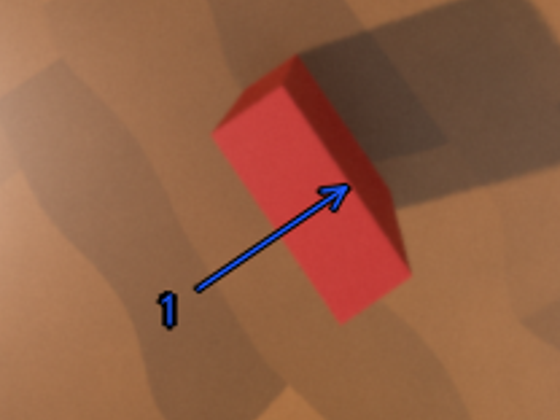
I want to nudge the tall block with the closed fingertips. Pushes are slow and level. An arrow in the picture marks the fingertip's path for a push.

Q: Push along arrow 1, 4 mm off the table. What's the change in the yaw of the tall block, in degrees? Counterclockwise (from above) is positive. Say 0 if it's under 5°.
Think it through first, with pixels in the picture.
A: The push goes from [198, 288] to [345, 187].
In the picture, it goes mostly right.
The center of mass is at [315, 167]. Projected to the push's height, it's at [317, 142].
The push's line passes below the center of mass.
Pushing right, below the center of mass, turns it counterclockwise.
Answer: 28
